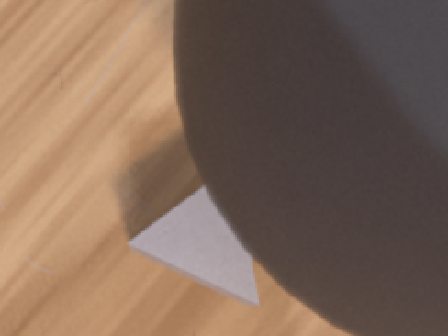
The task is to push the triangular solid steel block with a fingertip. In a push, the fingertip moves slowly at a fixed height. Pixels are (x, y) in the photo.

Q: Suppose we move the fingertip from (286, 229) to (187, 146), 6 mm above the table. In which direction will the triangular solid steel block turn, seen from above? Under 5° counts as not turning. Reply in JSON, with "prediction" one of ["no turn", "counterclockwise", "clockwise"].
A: {"prediction": "counterclockwise"}
